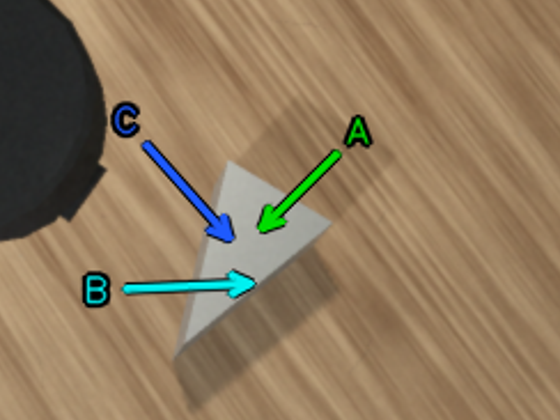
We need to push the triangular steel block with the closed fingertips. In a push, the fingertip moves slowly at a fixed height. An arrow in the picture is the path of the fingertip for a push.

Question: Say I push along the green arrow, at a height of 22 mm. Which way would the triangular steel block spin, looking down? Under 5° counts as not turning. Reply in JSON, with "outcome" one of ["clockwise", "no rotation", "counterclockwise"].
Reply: {"outcome": "no rotation"}
